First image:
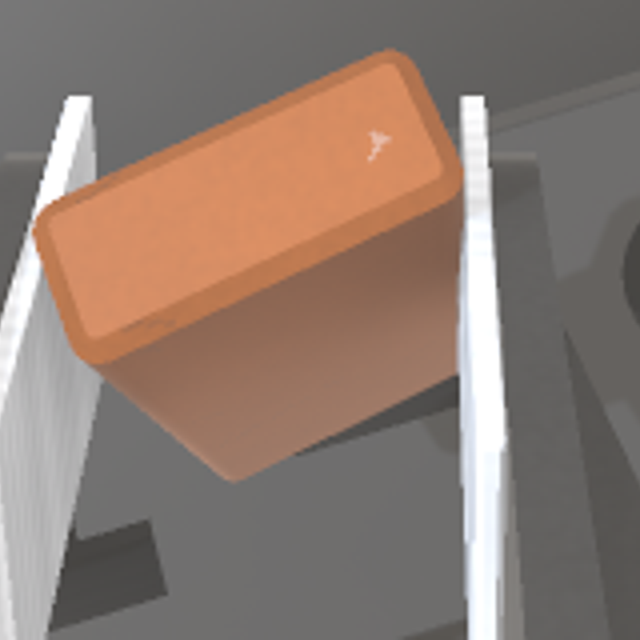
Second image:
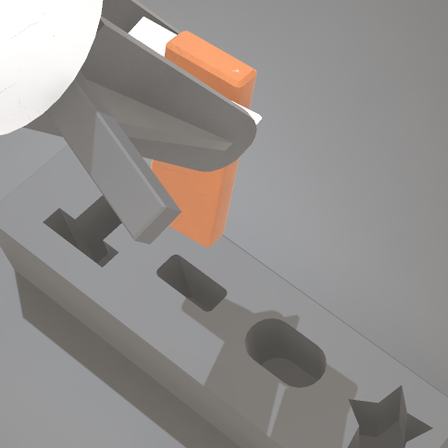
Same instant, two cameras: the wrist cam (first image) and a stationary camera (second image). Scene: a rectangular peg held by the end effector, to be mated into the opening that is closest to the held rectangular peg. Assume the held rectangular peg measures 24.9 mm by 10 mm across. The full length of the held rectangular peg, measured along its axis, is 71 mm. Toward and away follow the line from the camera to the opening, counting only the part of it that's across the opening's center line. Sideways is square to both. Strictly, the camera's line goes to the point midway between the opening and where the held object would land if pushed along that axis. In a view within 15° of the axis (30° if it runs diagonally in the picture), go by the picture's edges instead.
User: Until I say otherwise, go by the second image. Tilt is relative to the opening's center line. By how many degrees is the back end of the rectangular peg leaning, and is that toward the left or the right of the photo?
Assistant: 16°, toward the right.
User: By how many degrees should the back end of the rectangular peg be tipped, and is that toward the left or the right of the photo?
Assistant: 16°, toward the left.
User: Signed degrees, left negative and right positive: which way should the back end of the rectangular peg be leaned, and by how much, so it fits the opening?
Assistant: -16°
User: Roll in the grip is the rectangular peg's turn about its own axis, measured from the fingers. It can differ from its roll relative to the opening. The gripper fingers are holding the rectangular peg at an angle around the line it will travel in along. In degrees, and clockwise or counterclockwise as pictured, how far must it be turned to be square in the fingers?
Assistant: 25 degrees, clockwise
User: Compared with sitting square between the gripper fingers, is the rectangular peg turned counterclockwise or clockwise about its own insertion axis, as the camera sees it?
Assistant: Counterclockwise
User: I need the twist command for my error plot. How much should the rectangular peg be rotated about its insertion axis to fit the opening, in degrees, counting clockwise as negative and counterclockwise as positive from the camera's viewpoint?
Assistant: -9°
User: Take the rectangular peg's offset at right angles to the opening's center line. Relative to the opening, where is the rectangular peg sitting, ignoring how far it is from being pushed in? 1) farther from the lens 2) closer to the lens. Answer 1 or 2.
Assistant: 1
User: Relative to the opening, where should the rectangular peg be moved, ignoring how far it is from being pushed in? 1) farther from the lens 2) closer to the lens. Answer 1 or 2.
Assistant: 2
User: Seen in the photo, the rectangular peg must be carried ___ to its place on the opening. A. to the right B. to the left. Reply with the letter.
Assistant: B
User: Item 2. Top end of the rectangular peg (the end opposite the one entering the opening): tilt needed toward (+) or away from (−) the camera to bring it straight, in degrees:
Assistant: 6°
